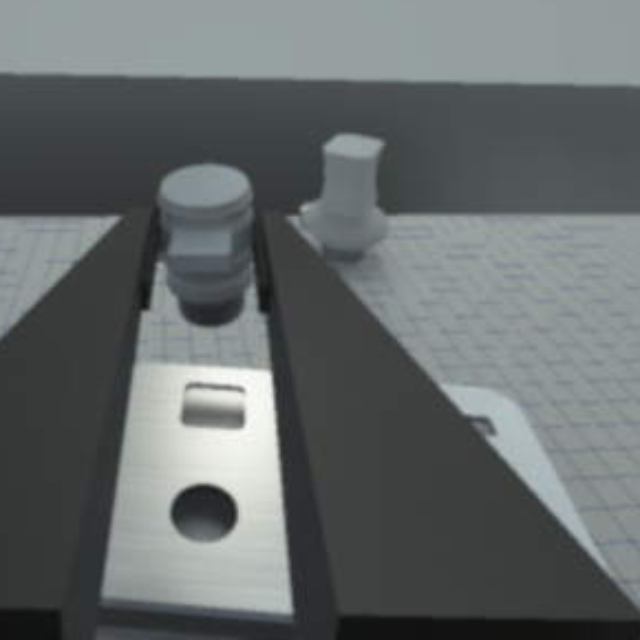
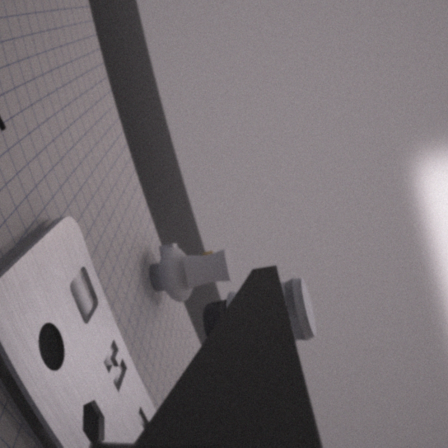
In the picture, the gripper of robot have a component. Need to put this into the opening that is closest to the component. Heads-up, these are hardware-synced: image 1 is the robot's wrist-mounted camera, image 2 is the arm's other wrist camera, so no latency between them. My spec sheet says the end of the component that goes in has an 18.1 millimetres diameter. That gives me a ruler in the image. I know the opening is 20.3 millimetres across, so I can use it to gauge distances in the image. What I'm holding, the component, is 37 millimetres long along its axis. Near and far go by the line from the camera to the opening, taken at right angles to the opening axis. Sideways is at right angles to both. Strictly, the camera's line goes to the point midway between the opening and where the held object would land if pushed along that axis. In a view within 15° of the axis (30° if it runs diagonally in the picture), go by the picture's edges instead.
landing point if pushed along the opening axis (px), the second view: x=51, y=345
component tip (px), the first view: x=211, y=306

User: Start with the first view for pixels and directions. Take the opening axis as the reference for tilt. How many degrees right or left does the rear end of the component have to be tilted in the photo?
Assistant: 5° right.

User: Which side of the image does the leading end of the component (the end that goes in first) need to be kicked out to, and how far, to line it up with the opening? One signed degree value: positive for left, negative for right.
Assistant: 5°
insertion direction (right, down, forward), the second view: [-0.98, 0.21, -0.02]
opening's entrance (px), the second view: x=52, y=346
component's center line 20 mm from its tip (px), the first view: x=207, y=241
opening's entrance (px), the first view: x=204, y=511
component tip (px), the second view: x=212, y=326
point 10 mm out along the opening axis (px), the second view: x=72, y=345

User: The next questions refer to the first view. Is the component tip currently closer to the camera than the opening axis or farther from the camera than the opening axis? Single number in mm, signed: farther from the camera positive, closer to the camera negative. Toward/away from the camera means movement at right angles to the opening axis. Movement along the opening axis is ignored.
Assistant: 0.1
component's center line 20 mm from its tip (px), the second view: x=263, y=316
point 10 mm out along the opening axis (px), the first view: x=205, y=484
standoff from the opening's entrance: 69.0 mm
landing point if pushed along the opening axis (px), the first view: x=202, y=511

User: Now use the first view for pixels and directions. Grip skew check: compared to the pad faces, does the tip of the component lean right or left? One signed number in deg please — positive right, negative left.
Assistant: 5

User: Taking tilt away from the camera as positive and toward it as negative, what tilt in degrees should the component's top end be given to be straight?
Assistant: +6°

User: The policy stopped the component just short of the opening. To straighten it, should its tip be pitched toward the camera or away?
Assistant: Its tip should be pitched toward the camera.
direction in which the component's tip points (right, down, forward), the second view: [-0.96, 0.26, 0.10]

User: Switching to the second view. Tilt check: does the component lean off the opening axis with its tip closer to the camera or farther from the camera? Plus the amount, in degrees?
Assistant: 8 degrees farther
